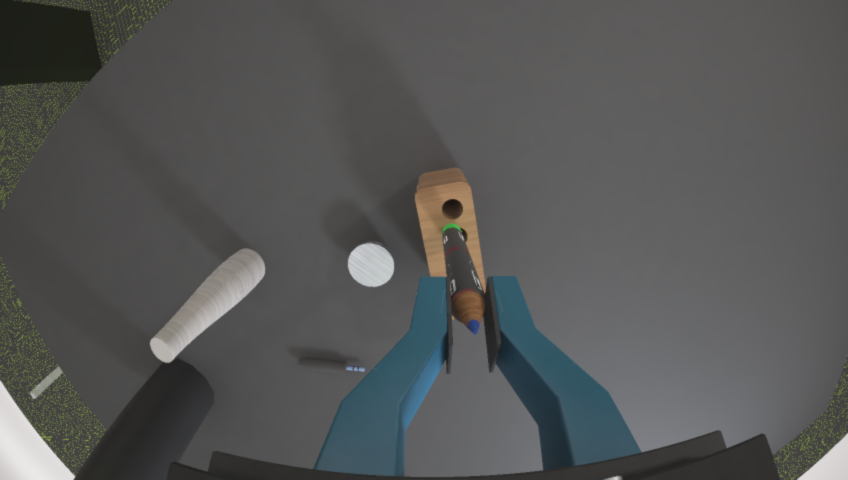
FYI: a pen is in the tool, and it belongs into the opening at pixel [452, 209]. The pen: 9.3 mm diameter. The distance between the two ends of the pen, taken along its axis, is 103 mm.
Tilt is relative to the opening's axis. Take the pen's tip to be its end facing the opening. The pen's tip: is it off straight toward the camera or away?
Away, by 6°.

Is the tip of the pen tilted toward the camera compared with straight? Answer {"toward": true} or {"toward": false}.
{"toward": false}

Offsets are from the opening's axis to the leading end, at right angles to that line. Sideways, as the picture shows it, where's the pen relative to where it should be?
Too far left

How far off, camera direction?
11.1 mm too far from the camera.

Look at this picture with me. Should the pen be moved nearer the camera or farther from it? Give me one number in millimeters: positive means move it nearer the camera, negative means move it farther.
+11.1 mm

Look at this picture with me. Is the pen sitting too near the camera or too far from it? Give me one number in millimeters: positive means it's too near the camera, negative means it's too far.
-11.1 mm
